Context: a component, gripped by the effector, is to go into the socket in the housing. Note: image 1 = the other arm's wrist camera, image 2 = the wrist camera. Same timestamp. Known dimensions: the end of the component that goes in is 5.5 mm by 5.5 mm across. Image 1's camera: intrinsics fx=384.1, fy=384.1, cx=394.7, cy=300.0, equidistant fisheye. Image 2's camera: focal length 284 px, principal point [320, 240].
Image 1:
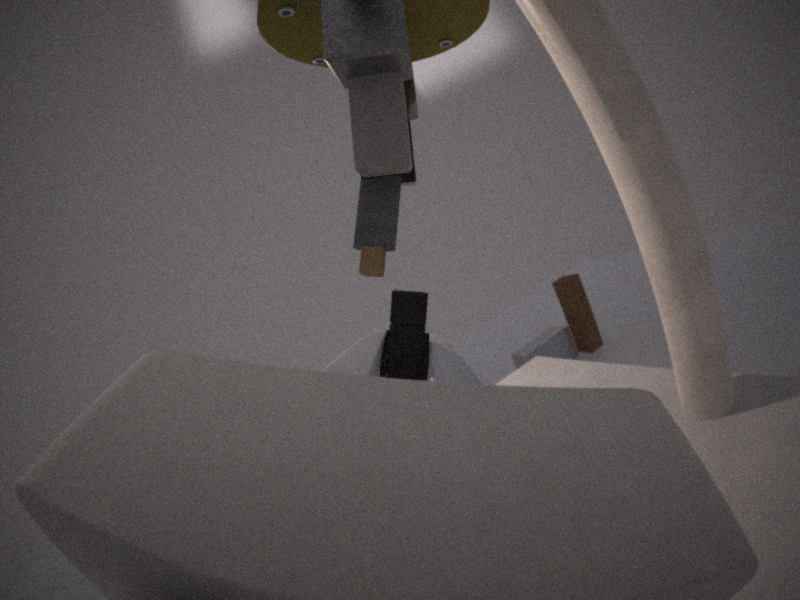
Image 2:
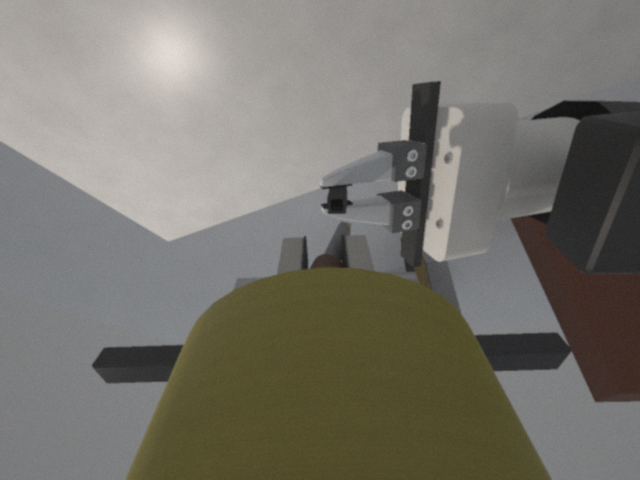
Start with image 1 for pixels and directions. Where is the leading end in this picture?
[371, 275]
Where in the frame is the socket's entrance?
[410, 291]
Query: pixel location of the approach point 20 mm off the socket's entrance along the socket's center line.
[415, 215]
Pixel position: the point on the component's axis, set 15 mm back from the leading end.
[377, 218]
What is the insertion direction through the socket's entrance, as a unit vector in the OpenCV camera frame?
[-0.07, 1.00, 0.06]
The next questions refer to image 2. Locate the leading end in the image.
[345, 227]
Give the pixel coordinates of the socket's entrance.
[336, 205]
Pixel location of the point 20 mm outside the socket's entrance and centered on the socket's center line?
[334, 221]
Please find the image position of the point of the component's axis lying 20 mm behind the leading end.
[337, 245]
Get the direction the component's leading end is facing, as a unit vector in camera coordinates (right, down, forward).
[0.24, -0.43, 0.87]
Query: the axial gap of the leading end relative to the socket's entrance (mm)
3.6
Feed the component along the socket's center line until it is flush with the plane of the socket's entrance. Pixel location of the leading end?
[345, 224]
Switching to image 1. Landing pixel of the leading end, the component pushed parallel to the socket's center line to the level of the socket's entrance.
[370, 289]
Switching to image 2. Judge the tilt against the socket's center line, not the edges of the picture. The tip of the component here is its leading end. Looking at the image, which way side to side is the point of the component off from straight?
Right
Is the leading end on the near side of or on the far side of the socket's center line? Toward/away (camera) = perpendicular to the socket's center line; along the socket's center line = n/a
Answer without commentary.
Far side
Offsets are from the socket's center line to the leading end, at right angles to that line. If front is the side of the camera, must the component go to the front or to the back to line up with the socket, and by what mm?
To the front, 9.3 mm.
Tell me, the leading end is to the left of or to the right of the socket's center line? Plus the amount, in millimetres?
5.3 mm right
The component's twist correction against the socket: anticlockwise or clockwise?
The twist correction is anticlockwise.
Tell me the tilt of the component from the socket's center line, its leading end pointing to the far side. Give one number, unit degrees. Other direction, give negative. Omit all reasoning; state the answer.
-1
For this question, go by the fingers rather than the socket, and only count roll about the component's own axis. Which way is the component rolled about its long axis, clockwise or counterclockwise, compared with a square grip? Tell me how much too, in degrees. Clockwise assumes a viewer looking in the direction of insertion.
8 degrees clockwise
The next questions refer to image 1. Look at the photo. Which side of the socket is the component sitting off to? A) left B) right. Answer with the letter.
A
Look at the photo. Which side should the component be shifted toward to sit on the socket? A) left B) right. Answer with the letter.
B
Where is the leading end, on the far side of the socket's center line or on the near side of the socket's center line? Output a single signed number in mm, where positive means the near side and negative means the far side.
3.3
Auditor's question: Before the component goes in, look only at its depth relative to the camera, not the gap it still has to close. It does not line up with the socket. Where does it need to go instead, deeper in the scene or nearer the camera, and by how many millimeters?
Deeper in the scene, 3.3 mm
